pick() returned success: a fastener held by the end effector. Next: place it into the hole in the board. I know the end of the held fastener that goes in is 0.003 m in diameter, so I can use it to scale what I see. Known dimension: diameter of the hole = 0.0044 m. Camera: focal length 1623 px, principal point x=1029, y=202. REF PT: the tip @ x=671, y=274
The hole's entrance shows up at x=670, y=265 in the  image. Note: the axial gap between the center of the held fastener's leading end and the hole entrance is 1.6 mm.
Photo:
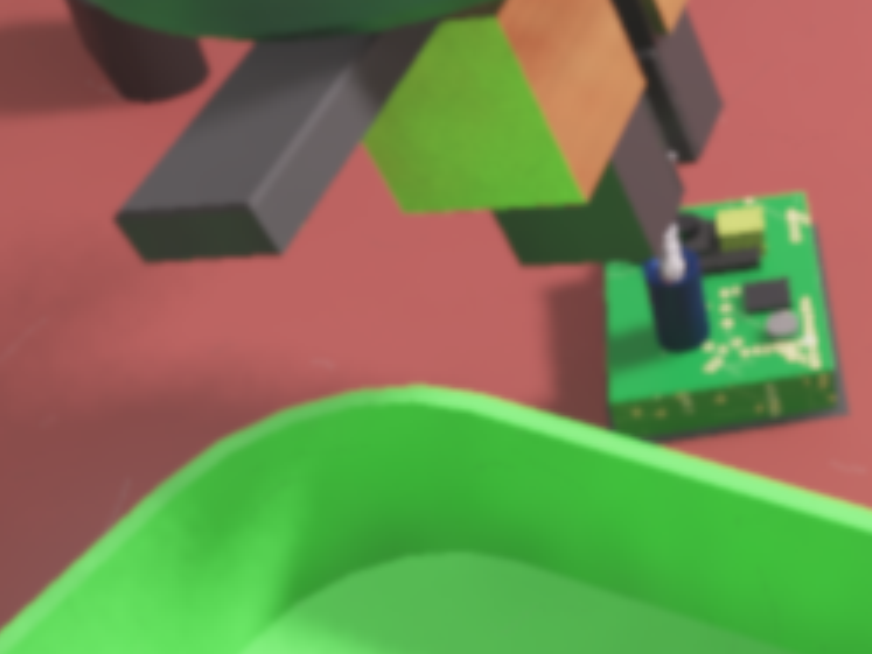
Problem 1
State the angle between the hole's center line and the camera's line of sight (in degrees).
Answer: 47
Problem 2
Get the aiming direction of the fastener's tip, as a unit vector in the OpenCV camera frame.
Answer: [-0.03, 0.76, 0.65]
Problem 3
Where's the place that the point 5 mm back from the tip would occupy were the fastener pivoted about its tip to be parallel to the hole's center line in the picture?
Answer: x=666, y=247
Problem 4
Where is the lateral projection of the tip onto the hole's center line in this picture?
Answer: x=668, y=257
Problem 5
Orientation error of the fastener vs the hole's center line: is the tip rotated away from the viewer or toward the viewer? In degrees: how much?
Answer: Unclear from this view: probably between 27° toward and 6° away. I'd look again from closer, or from another side.
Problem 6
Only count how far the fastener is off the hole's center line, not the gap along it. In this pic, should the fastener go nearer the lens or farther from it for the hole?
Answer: Farther
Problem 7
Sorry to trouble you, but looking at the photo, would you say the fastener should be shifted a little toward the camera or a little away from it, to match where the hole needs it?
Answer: away
